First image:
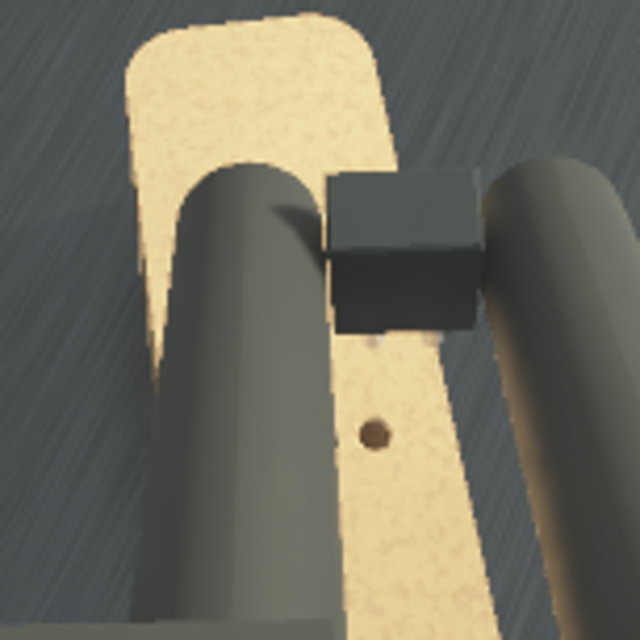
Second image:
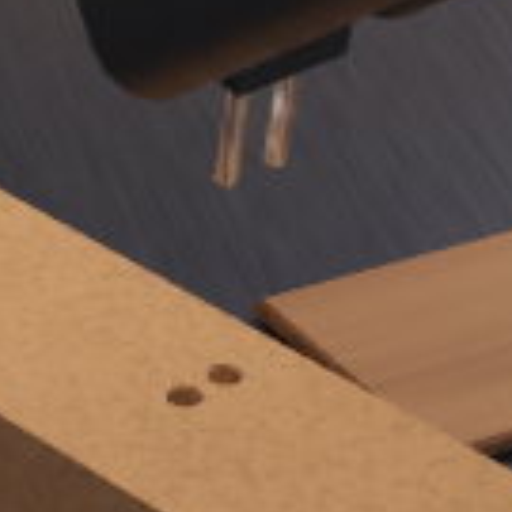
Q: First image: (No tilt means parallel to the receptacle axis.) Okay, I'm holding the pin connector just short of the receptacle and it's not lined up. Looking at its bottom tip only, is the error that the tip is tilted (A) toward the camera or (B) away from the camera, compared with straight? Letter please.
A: B
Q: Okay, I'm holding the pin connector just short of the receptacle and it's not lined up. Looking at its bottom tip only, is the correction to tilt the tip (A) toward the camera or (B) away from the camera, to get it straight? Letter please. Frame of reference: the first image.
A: A
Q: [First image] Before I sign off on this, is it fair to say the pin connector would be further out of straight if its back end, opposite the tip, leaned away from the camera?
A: No
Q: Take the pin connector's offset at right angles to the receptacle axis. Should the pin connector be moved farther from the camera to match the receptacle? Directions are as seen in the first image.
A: No
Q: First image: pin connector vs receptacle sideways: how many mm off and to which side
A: 3.6 mm, right
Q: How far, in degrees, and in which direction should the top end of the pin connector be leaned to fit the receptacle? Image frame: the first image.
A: 2.7° to the right
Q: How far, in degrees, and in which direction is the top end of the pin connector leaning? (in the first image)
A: 2.7° to the left
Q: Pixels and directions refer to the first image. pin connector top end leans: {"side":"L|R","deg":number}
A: {"side":"L","deg":2.7}
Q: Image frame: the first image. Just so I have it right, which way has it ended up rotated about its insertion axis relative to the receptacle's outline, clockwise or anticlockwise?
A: Clockwise
